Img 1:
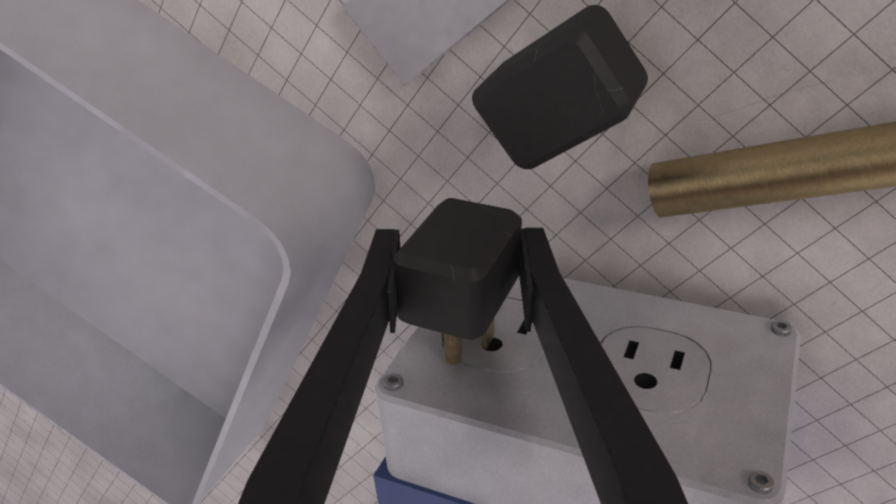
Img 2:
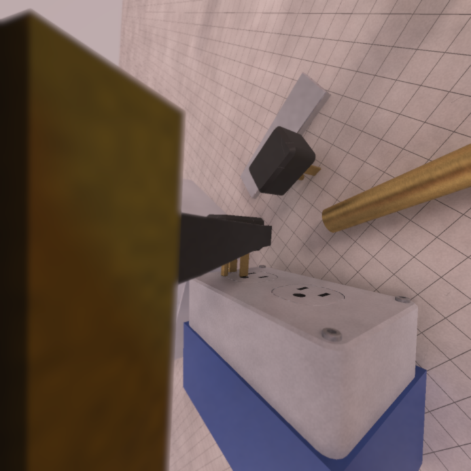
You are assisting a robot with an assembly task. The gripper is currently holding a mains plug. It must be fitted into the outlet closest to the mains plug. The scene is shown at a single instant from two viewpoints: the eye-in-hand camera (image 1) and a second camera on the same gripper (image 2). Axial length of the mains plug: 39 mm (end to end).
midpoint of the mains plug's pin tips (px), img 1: x=461, y=347
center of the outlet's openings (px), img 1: x=499, y=331
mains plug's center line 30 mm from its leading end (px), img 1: x=460, y=260
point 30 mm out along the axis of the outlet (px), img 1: x=495, y=247
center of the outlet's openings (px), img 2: x=251, y=276
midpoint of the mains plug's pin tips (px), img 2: x=231, y=274
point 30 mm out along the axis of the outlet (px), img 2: x=252, y=231
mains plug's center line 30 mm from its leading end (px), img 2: x=234, y=230
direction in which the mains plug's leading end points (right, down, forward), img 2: [-0.06, 1.00, 0.06]
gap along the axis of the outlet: 0.7 mm
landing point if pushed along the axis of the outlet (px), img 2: x=231, y=275
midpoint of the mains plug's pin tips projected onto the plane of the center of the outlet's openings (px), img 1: x=461, y=349

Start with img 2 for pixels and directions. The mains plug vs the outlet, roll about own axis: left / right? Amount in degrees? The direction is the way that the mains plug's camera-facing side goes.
right, 1°

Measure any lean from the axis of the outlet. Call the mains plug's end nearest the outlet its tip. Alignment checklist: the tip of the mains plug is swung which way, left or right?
left

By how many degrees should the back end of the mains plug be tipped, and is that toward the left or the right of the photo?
3°, toward the left.

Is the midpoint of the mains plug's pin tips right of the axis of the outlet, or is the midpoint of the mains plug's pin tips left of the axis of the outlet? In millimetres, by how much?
left, 13.2 mm

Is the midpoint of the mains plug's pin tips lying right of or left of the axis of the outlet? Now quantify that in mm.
left, 13.2 mm

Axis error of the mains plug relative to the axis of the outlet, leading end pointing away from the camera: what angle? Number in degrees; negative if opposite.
1
